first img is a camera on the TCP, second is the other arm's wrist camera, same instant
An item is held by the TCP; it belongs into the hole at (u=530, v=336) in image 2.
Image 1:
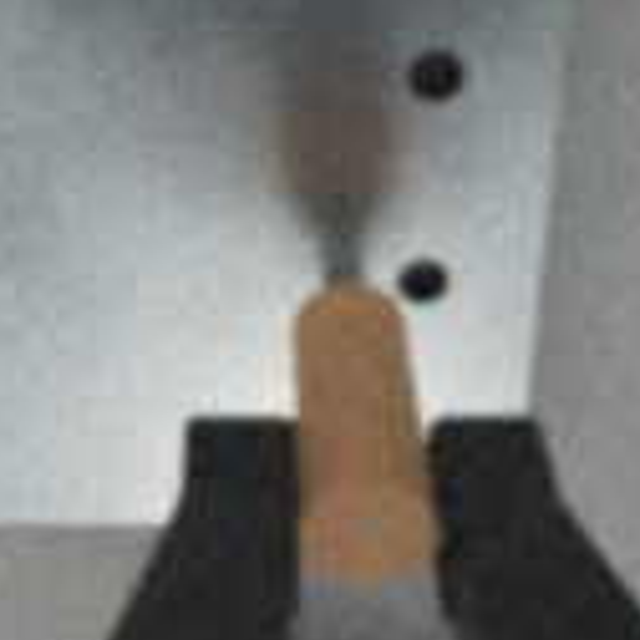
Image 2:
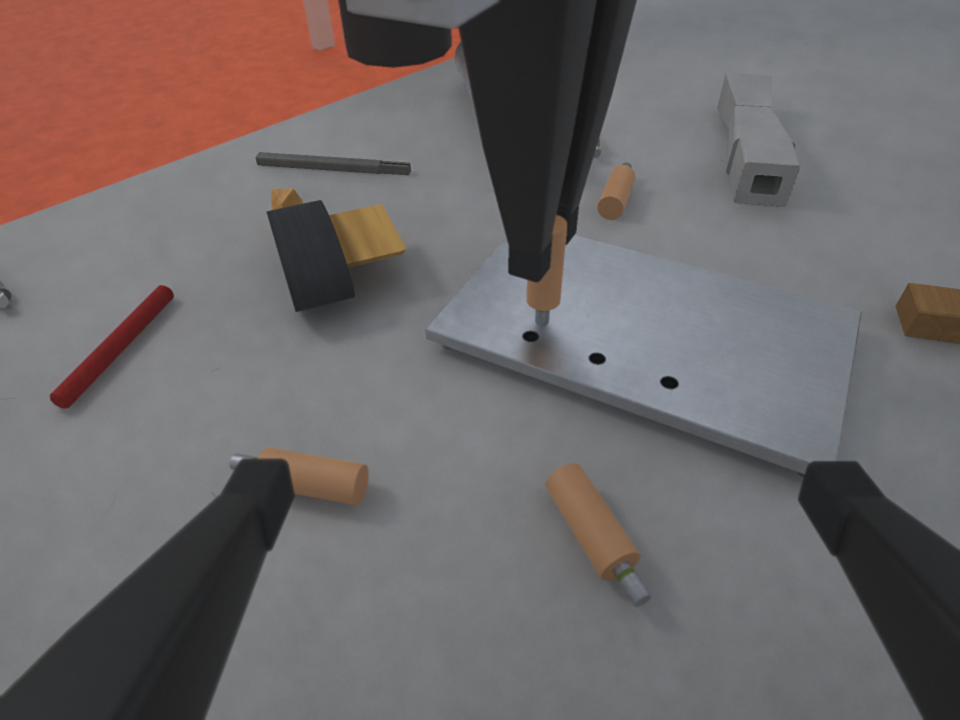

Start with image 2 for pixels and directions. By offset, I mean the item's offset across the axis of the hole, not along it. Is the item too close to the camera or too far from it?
Too far
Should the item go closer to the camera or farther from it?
Closer
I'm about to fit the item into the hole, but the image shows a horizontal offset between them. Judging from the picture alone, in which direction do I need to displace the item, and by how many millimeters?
Left, 3.5 mm.
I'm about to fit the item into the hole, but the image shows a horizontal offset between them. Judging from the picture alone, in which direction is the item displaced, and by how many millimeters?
Right, 3.5 mm.
